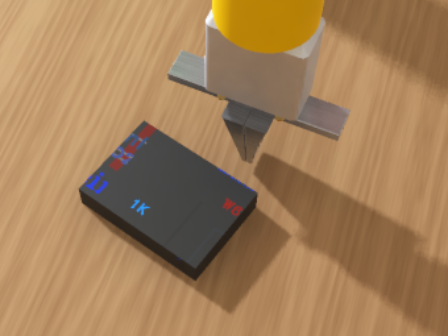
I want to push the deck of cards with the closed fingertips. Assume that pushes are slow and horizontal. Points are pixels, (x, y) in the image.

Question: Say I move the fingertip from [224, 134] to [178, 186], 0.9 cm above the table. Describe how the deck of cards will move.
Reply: It slides along with almost no turn.
